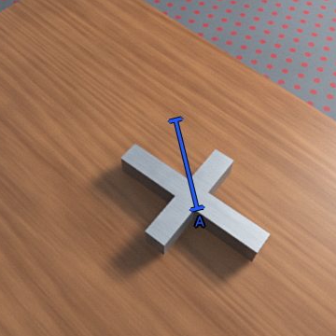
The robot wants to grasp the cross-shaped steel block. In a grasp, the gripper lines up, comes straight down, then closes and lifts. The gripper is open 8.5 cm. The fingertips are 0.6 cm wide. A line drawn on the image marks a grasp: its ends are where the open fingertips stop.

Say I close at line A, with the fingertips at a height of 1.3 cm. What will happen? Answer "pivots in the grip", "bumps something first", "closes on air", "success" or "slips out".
bumps something first
